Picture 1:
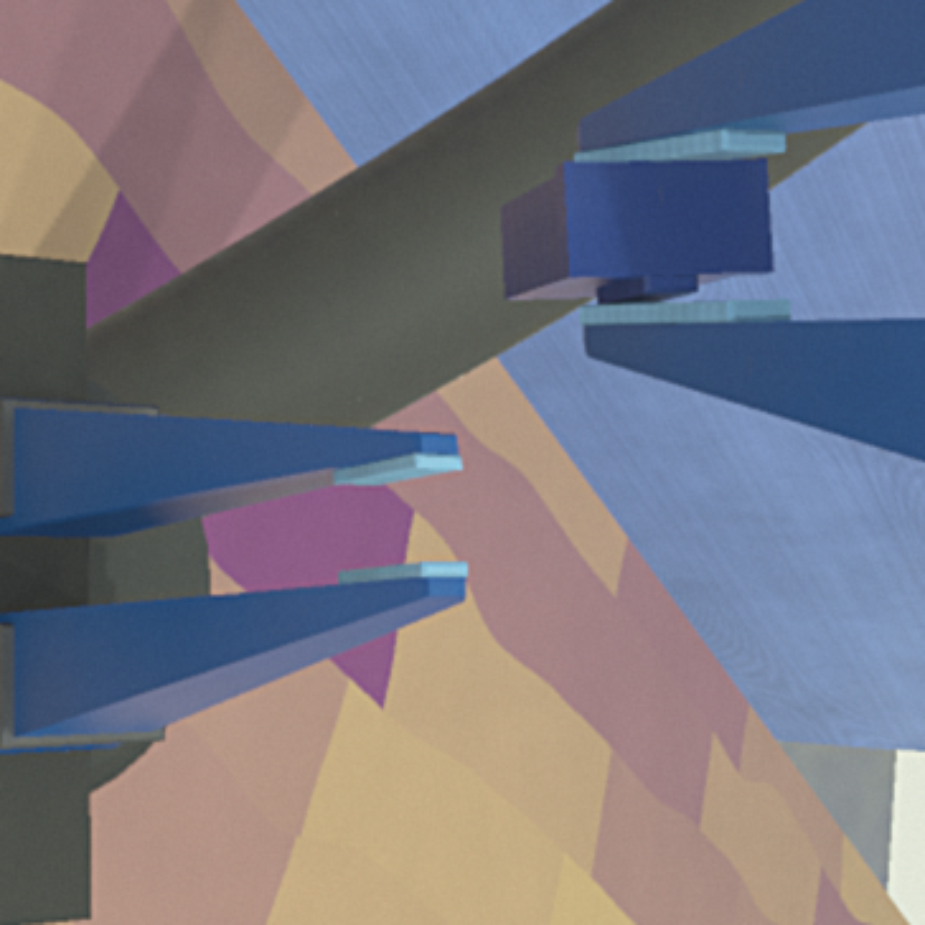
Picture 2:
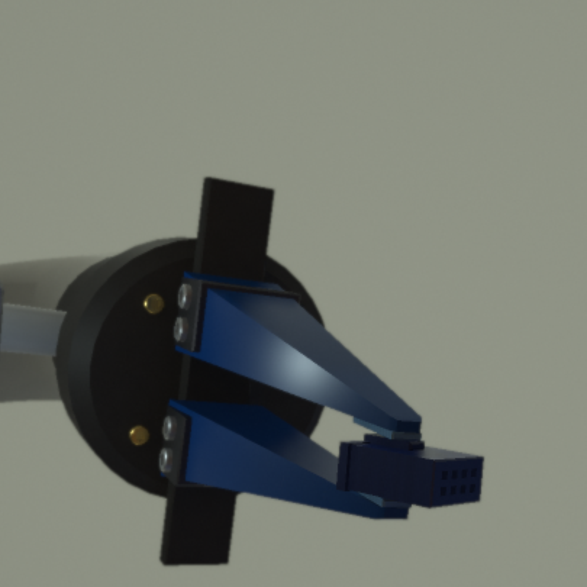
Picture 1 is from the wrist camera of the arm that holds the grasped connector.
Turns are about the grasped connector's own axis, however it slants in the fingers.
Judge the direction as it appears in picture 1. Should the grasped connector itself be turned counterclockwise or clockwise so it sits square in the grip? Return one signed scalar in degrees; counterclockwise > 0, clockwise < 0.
0
